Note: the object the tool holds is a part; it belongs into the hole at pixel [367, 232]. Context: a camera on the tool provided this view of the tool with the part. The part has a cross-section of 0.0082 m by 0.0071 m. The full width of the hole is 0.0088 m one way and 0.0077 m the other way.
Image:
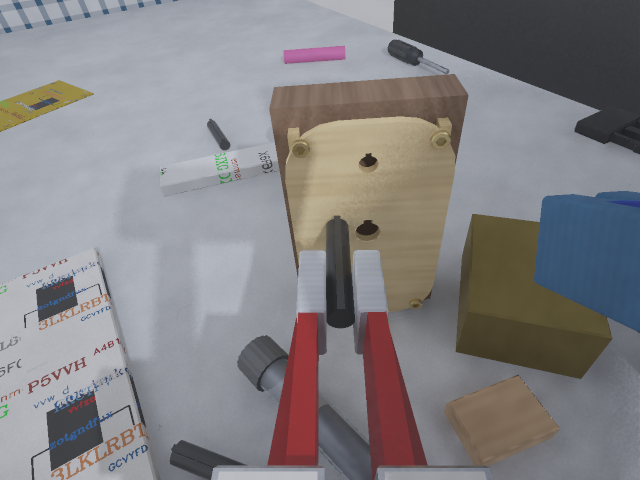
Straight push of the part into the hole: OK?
Not yet. Twist the part 3.1° anticlockwise, as seen from its rear end. Shift the part 9.4 mm to the right and 4.5 mm further from the camera. Then guide it straight in.
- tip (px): (336, 227)
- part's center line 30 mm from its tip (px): (340, 305)
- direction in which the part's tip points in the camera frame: [0.00, -0.69, 0.72]
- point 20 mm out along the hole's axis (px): (373, 280)
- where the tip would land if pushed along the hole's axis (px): (336, 224)
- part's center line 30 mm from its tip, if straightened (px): (340, 305)
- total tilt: 0.5°
